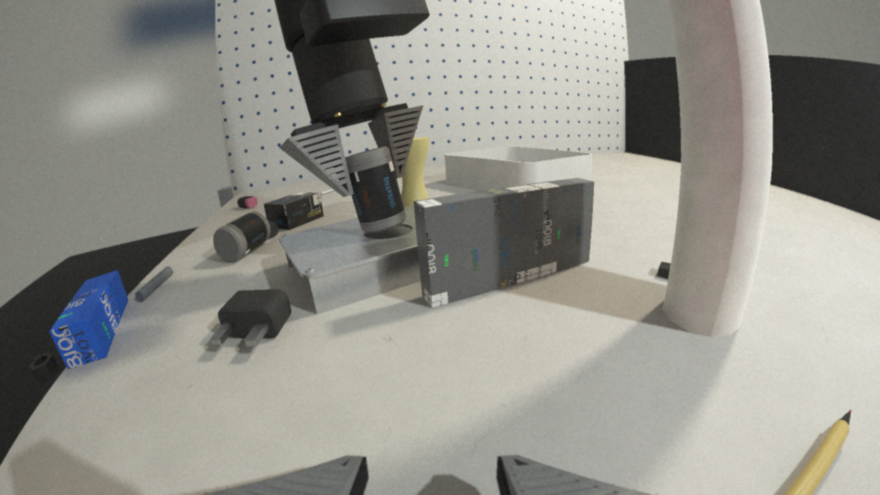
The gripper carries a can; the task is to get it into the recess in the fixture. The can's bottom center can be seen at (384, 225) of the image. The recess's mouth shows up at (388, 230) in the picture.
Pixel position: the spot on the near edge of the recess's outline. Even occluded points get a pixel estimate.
(389, 238)
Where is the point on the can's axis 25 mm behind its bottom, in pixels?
(375, 192)
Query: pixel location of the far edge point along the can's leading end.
(384, 220)
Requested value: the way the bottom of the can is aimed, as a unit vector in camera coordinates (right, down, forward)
[0.22, 0.92, 0.33]
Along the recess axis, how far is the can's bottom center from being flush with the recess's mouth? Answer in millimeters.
4 mm
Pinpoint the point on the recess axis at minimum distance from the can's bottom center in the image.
(387, 225)
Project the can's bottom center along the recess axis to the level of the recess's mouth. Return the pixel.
(385, 230)
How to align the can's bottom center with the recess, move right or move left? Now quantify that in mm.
right, 2 mm
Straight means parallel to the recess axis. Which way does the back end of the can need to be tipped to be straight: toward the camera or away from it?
The back end needs to be tipped toward the camera.
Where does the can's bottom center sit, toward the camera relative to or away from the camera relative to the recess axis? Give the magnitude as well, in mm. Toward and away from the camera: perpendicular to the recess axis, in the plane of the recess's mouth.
Unclear from this view: somewhere between 2 mm toward and 9 mm away. A closer look or another angle would help.
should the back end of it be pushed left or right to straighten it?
right
